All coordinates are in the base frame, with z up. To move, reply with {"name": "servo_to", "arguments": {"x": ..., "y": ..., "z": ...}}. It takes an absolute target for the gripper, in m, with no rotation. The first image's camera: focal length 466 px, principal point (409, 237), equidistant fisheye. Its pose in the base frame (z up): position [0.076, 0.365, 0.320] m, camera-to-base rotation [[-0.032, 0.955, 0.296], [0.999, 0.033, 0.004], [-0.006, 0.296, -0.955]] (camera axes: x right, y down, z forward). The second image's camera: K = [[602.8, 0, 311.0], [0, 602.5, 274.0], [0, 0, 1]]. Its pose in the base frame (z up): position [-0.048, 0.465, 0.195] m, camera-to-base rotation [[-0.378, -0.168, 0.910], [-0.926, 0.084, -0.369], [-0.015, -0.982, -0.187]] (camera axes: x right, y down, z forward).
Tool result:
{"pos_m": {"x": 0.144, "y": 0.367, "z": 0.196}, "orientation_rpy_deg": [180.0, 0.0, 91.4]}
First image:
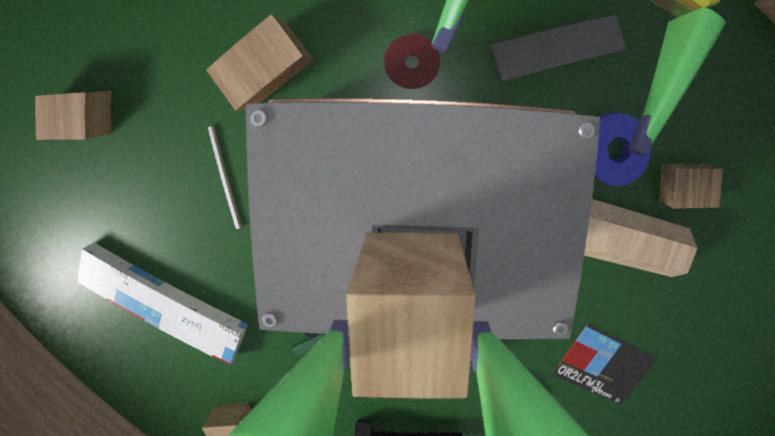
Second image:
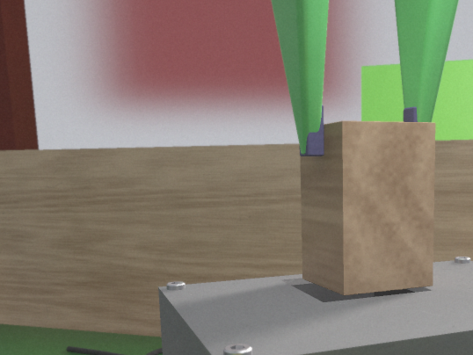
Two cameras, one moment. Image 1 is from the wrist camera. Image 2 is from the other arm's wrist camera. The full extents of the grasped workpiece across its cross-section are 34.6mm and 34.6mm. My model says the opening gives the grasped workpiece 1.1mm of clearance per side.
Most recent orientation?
[180.0, 0.0, 91.4]
